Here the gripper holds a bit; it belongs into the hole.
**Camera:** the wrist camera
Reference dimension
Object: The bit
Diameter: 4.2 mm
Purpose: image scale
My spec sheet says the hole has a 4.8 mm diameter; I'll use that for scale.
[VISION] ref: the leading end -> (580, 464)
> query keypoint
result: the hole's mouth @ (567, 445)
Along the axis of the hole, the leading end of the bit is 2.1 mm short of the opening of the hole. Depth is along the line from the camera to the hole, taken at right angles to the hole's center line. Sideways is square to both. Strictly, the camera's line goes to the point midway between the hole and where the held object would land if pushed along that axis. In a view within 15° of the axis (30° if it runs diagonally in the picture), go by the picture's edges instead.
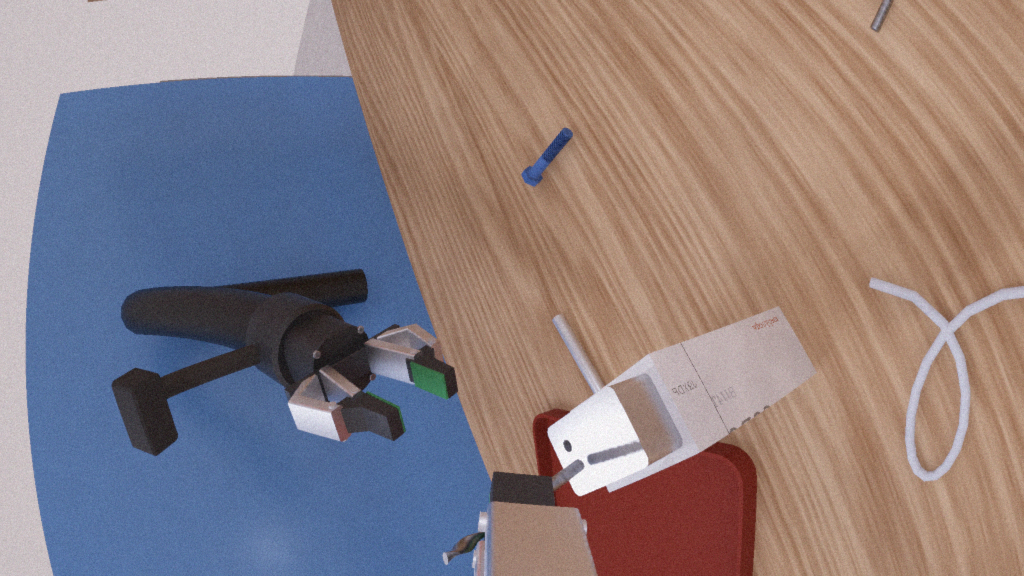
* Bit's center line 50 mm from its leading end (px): (475, 538)
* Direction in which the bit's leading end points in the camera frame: [0.64, -0.15, 0.75]
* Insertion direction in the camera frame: [0.82, -0.13, 0.56]
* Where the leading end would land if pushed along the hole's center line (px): (584, 462)
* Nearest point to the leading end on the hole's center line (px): (563, 447)
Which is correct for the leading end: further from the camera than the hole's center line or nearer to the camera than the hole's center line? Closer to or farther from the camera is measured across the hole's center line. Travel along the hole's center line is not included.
Nearer
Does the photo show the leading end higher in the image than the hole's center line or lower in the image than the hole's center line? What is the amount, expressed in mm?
Lower, 7.5 mm
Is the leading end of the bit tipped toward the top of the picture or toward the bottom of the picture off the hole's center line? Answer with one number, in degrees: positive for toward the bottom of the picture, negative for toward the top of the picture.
-9
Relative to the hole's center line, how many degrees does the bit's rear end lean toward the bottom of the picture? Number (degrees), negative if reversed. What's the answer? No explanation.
9
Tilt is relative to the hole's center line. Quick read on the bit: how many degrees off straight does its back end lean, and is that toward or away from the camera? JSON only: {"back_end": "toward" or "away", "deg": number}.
{"back_end": "toward", "deg": 13}
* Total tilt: 15°
